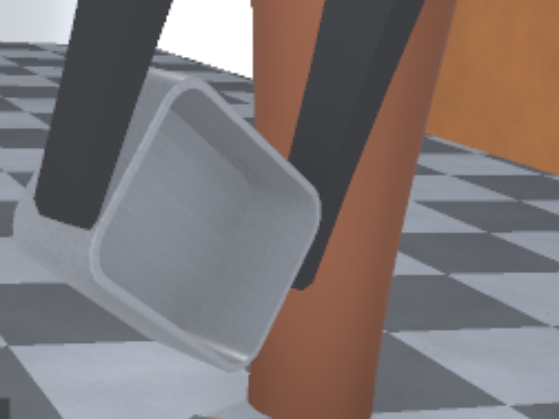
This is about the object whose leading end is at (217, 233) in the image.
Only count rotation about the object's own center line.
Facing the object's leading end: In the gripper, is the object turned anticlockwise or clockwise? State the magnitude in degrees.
clockwise, 14 deg
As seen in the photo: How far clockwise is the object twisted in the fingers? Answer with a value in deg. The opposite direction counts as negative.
14
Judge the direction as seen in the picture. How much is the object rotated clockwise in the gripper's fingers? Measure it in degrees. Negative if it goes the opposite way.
14
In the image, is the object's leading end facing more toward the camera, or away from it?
toward
